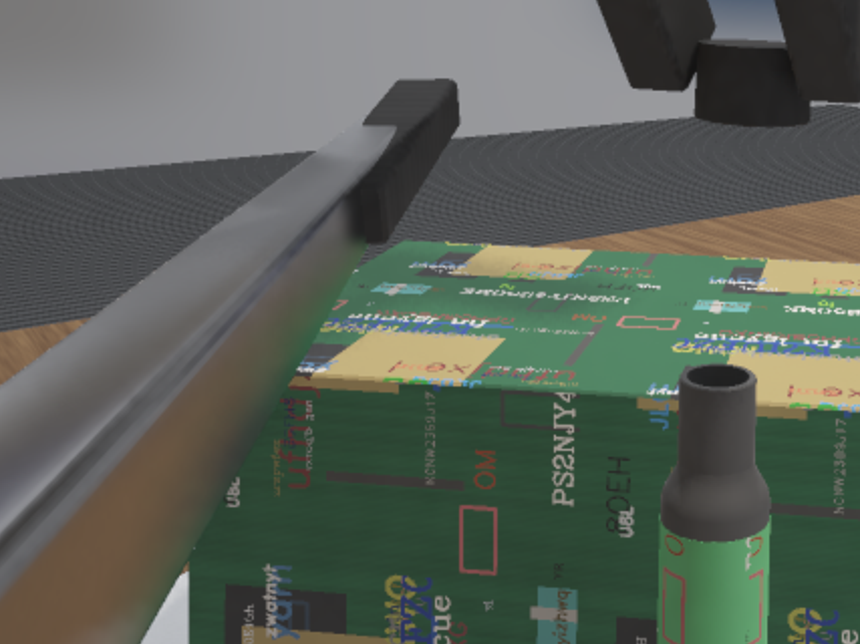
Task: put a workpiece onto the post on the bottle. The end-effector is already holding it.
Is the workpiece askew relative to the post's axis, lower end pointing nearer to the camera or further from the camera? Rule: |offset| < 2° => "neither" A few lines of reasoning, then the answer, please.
If it were straight, the workpiece would be seen about 82° from end-on
It's seen about 83° from end-on
Its rear end leans 83 - 82 = 1° further from the camera, so its lower end points nearer to the camera
Answer: neither

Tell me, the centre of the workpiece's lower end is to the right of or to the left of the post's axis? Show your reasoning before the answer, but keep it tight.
Lower end at (752, 119), post at (718, 376)
Gap along the axis ≈ 41.2 mm
Pushed straight on, it lands at (745, 379)
Its miss has a component of 27.8 px to the right
Scale that way ≈ 6.33 px/mm
Offset = 27.8 / 6.33 = 4.4 mm
Answer: Right

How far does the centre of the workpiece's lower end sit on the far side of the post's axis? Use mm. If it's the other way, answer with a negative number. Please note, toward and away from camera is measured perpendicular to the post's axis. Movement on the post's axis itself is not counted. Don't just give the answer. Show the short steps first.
Lower end at (752, 119), post at (718, 376)
Gap along the axis ≈ 41.2 mm
Pushed straight on, it lands at (745, 379)
Its miss has a component of 2.5 px nearer to the camera
Scale that way ≈ 2.21 px/mm
Offset = 2.5 / 2.21 = 1.1 mm
Answer: -1.1
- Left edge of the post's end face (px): (679, 375)
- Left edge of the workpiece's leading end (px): (694, 116)
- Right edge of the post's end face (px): (756, 376)
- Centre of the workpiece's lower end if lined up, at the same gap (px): (723, 117)
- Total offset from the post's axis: 4.5 mm
